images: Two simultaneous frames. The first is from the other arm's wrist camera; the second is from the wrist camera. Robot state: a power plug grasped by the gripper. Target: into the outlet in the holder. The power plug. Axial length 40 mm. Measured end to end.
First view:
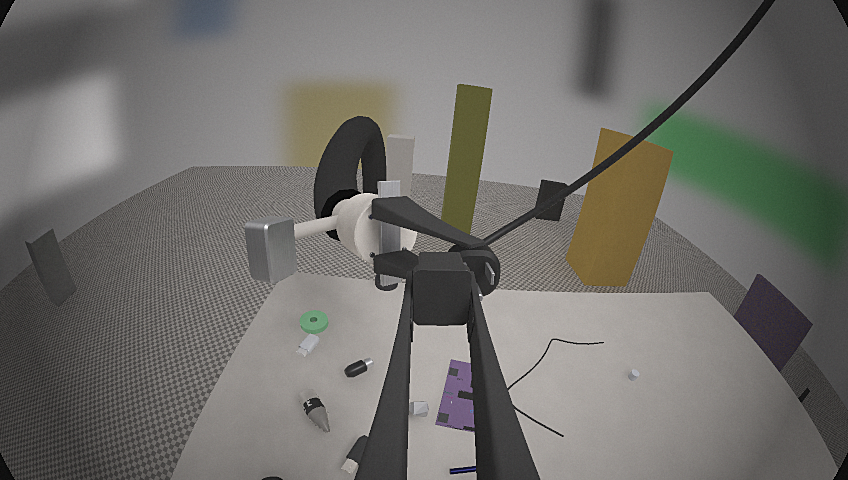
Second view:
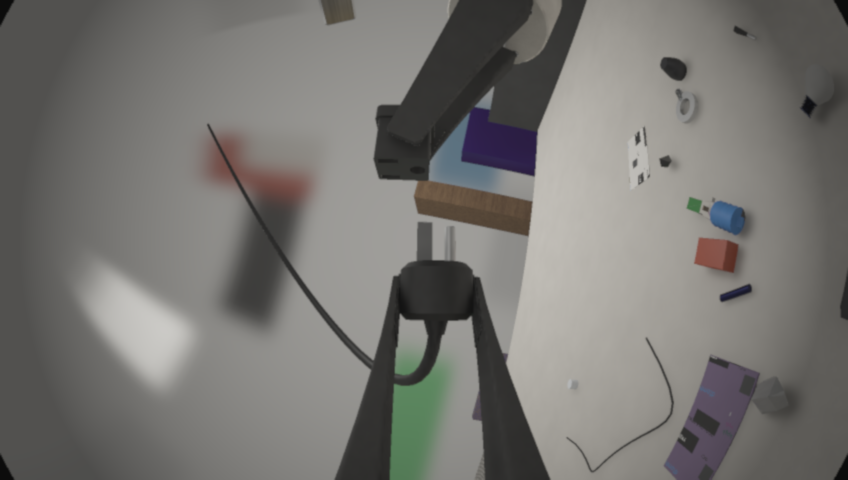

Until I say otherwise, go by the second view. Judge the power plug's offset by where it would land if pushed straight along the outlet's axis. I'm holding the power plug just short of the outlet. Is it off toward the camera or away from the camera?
It's off away from the camera.

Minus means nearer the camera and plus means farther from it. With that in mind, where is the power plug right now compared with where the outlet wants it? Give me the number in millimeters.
+21.9 mm

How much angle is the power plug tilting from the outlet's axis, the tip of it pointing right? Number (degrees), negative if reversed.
-2

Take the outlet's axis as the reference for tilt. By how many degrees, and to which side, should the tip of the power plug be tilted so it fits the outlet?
2° to the right

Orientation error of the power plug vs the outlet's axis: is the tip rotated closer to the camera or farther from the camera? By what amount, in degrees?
0 degrees
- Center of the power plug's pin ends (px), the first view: (479, 288)
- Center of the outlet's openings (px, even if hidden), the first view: (439, 273)
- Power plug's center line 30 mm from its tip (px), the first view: (471, 268)
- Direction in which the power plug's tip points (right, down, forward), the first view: [-0.01, 0.26, -0.97]
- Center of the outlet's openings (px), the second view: (402, 169)
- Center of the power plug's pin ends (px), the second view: (436, 226)
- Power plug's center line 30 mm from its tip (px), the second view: (436, 296)
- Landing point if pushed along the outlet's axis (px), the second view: (437, 194)
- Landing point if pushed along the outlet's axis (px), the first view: (485, 302)
